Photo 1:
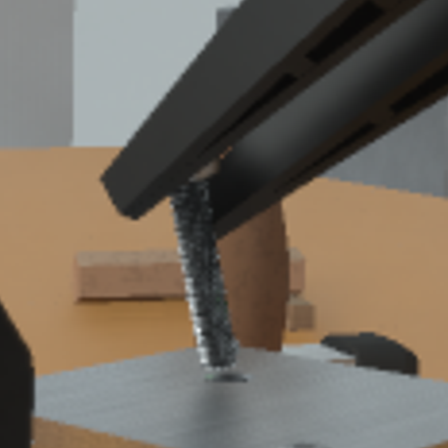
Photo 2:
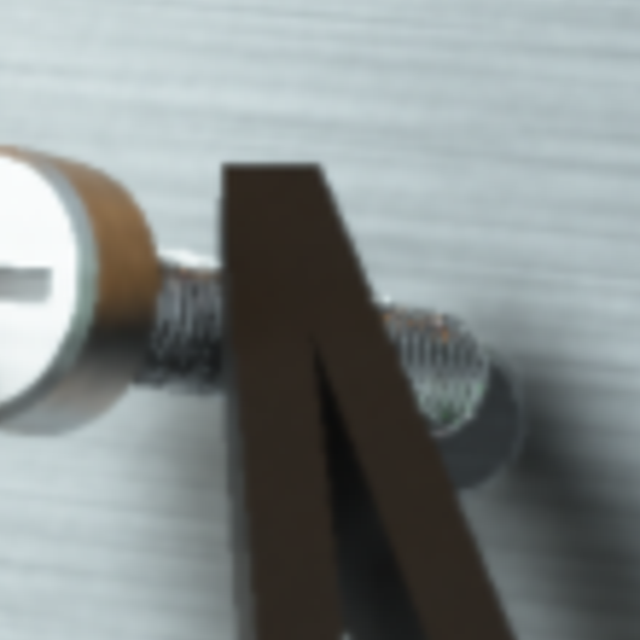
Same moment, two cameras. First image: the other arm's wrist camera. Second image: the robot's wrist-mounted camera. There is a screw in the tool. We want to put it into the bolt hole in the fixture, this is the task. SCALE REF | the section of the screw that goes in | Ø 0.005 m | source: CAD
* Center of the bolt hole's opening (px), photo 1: x=228, y=377
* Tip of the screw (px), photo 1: x=219, y=362
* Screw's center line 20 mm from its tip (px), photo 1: x=192, y=219
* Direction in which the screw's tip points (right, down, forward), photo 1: [0.11, 0.86, 0.49]
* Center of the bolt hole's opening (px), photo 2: x=446, y=417
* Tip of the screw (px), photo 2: x=436, y=374
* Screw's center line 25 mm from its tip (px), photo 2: x=75, y=302
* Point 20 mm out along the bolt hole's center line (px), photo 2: x=329, y=355
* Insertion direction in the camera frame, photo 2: [0.30, 0.34, 0.89]
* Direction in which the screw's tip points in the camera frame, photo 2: [0.58, 0.29, 0.76]
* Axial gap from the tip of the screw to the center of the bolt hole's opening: 2 mm
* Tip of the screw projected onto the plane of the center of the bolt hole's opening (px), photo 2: x=445, y=380
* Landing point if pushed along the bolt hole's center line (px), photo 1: x=219, y=376

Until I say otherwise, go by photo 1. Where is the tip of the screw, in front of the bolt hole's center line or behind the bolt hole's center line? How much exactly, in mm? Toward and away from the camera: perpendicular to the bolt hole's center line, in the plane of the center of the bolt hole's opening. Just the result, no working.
Behind, 1 mm

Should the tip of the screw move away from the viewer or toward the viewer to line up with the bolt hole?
Toward

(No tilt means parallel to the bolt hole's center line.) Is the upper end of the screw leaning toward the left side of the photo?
Yes

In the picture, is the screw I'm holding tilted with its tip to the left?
No

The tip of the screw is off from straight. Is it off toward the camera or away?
away

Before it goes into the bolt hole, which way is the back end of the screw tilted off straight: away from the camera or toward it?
The back end is tilted 15.2° toward the camera.

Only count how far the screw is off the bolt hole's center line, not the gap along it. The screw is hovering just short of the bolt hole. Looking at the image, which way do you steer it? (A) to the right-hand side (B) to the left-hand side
A
